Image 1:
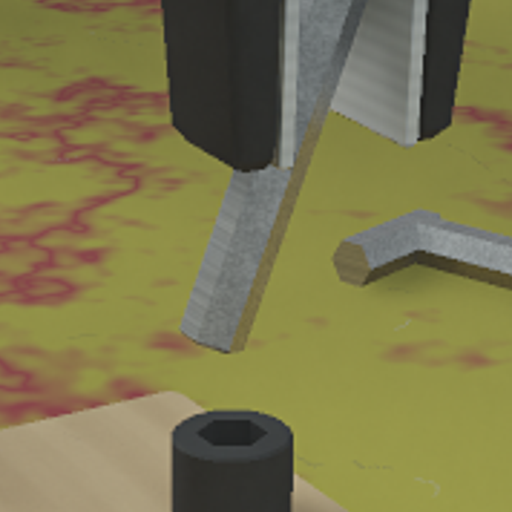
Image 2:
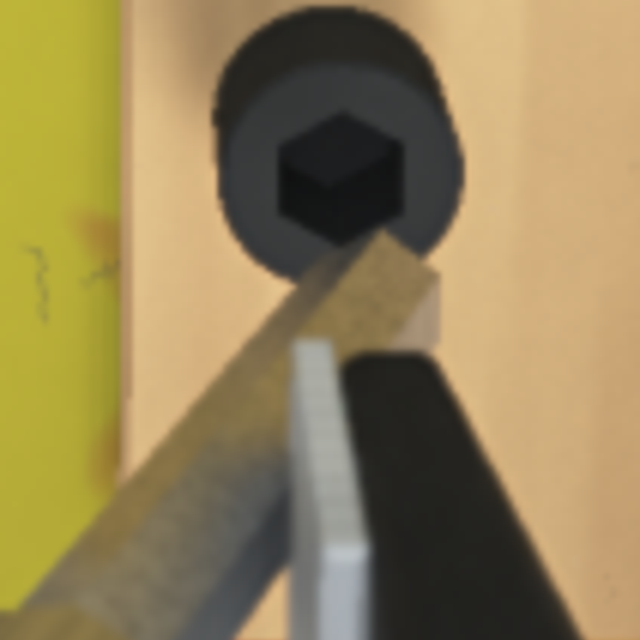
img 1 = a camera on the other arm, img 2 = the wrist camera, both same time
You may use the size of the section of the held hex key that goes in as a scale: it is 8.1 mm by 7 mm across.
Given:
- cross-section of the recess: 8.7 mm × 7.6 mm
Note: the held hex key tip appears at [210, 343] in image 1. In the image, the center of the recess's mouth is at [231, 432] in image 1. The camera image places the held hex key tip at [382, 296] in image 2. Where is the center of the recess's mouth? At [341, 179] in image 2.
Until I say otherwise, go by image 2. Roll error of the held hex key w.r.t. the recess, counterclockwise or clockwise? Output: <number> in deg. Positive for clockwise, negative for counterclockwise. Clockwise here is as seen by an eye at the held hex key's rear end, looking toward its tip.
0.0
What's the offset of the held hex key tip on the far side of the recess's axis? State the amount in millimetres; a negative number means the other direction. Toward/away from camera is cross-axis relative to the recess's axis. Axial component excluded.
2.8
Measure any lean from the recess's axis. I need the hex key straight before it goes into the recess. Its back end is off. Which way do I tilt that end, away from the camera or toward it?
Away from the camera.
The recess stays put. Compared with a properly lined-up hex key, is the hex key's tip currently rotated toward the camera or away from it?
The tip is rotated 5.8° away from the camera.
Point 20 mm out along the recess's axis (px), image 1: [231, 275]
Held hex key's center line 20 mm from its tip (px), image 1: [266, 182]
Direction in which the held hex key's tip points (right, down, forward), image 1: [-0.32, 0.90, 0.29]
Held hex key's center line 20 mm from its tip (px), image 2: [264, 448]
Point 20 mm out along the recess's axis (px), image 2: [370, 322]
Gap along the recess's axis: 11.0 mm
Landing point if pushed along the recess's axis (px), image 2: [365, 219]
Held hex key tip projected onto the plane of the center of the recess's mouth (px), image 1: [210, 427]
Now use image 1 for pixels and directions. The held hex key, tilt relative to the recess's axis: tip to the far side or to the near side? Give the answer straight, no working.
Near side
